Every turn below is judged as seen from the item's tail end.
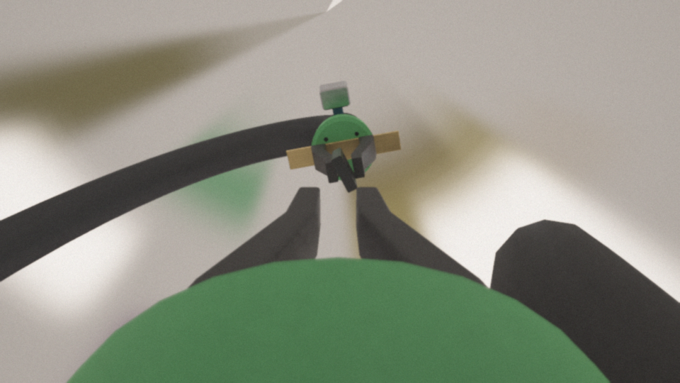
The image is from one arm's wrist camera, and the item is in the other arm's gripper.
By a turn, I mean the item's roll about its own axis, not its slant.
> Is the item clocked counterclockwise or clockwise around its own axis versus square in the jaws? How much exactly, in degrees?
clockwise, 17°
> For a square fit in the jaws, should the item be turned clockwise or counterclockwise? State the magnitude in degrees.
counterclockwise, 17°
